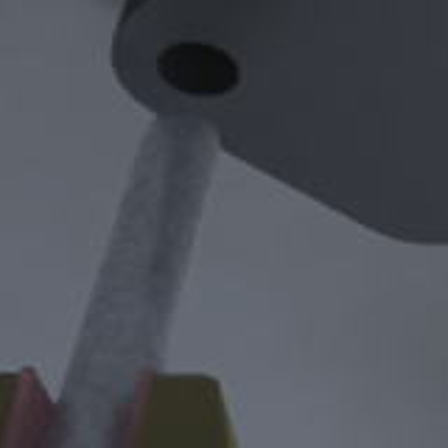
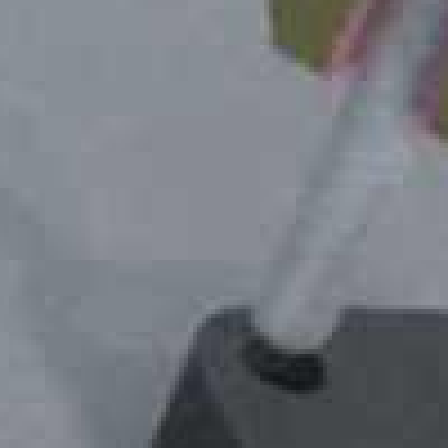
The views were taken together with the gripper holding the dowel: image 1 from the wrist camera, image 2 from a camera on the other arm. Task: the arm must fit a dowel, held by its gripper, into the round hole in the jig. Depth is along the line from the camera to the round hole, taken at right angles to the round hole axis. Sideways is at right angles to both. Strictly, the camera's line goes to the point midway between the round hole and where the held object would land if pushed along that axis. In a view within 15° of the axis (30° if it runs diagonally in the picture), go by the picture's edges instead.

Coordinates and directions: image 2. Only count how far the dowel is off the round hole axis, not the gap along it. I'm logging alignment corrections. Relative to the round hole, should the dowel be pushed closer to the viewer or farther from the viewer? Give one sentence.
It should be pushed farther from the viewer.
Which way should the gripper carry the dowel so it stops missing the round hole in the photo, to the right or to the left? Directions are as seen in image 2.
It should carry it to the right.
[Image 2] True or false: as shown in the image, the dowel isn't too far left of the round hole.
False
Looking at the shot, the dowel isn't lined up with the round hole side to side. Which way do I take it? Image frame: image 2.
Right
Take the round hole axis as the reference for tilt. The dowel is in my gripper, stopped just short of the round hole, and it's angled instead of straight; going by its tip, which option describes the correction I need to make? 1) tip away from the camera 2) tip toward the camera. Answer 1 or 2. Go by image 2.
1
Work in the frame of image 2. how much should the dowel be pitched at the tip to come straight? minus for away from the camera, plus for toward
-3°
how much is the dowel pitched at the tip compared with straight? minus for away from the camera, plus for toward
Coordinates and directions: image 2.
+3°
